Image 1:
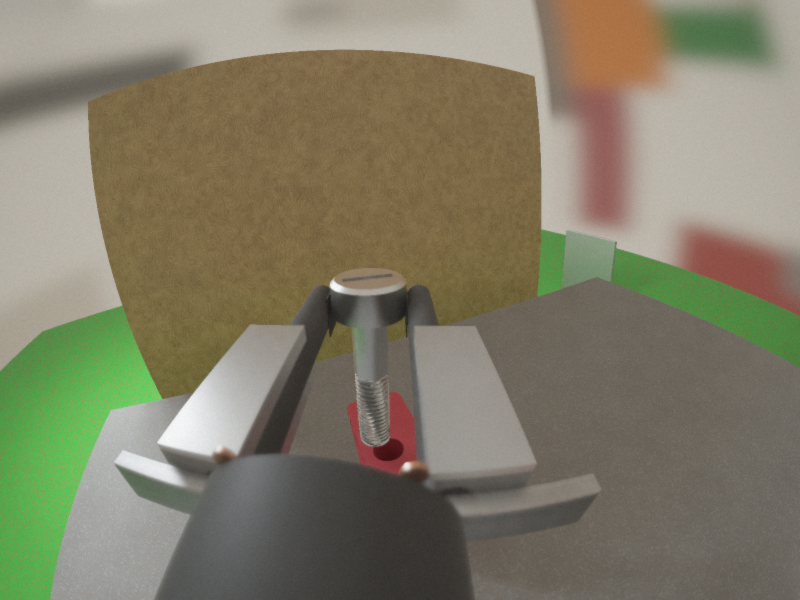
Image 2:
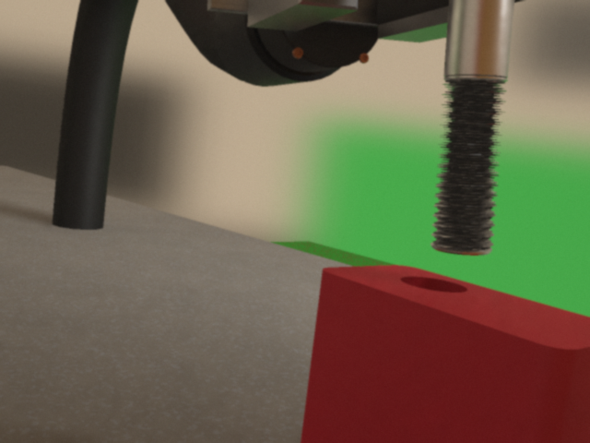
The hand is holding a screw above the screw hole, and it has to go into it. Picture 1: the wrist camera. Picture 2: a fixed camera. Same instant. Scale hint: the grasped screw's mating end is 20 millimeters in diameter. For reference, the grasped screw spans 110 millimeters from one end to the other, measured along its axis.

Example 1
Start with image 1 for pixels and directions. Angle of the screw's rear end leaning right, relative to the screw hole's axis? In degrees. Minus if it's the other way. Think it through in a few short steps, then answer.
Tip at (375, 437)
50 mm back along its center line: (371, 377)
If it were straight, that would be at (364, 378)
The difference has a component of 7.3 px right
At about 1.73 px/mm, that's 7.3 / 1.73 = 4.2 mm
Its rear end leans asin(4.2 / 50) = 5° that way, so its tip points left
Final answer: 5
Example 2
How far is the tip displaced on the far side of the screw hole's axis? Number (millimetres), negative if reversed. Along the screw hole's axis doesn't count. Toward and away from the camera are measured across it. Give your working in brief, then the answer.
Image 1: tip at (375, 437), screw hole at (388, 449)
Image 2: tip at (461, 249), screw hole at (433, 284)
Let g be the gap along the axis, d the offset away from image 1's camera, and s the offset to the right in image 1
s ≈ -7.4 mm
In image 1 it looks 9.6 mm out along the axis: 0.66 g + 0.75 d + 0.02 s = 9.6
In image 2 it looks 12.4 mm out along the axis: 0.98 g - 0.13 d - 0.12 s = 12.4
Solving: g = 12.1 mm, d = 2.4 mm
Final answer: 2.4
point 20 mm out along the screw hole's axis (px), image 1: (385, 429)
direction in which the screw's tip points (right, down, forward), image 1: [0.00, 0.92, 0.38]
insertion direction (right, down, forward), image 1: [0.08, 0.92, 0.39]
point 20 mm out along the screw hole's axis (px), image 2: (442, 223)
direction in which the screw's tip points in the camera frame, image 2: [-0.04, 0.99, 0.15]
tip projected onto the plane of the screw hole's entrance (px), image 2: (455, 285)
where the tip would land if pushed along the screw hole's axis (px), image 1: (377, 448)
